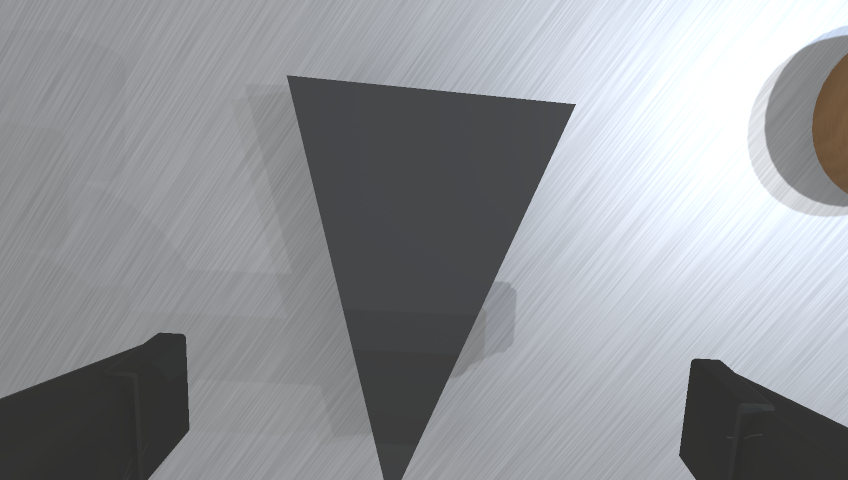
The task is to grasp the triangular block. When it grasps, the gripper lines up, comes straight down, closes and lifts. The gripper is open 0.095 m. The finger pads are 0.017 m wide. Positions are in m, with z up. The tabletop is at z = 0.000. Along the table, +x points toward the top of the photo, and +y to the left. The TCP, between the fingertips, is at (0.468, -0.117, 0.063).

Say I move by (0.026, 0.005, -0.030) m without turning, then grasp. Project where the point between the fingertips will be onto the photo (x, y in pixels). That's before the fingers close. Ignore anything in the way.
(413, 233)

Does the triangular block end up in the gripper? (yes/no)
yes
